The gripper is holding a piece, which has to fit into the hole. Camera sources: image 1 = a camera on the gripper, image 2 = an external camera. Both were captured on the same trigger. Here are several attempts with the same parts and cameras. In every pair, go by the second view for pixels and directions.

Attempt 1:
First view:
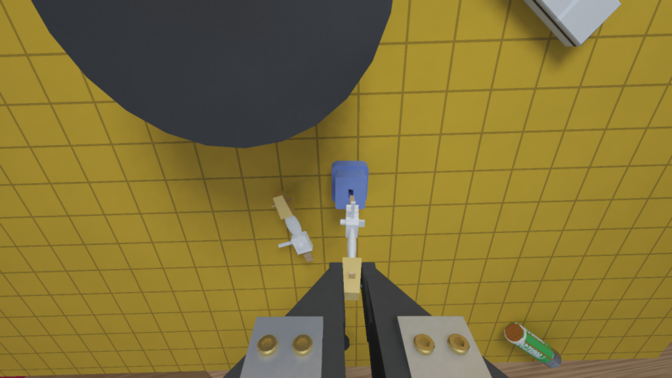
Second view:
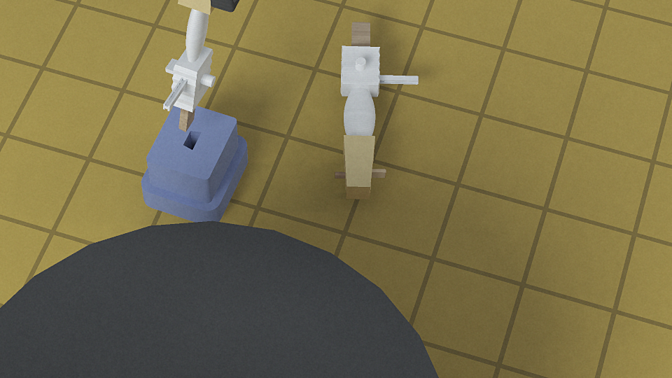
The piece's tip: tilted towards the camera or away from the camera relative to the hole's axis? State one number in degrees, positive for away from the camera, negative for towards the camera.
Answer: -11

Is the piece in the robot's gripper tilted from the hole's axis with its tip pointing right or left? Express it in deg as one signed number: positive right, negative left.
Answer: -10

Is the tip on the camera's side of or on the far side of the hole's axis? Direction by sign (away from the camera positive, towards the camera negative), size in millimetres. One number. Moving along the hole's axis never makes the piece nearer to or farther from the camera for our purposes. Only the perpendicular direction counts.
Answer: -1.7

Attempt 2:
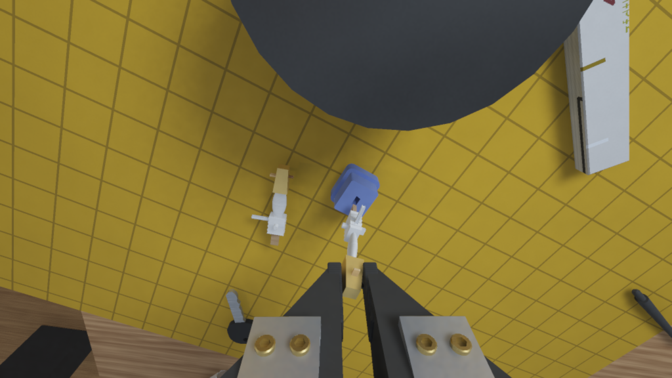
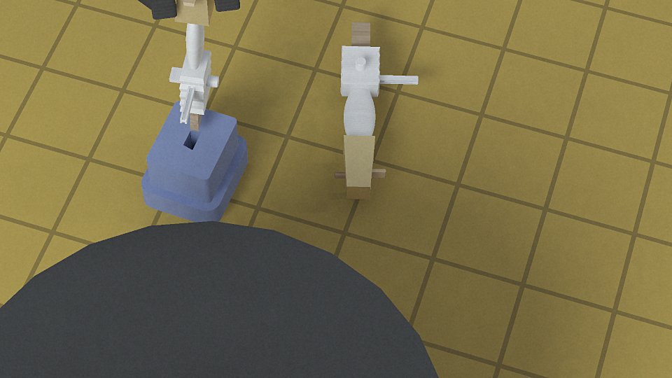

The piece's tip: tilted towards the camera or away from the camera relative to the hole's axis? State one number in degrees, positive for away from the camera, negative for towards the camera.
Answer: -6

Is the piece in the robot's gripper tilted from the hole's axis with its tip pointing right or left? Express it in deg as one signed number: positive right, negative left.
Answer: -4

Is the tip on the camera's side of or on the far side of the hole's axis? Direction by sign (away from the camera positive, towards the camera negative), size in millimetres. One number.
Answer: 2.1
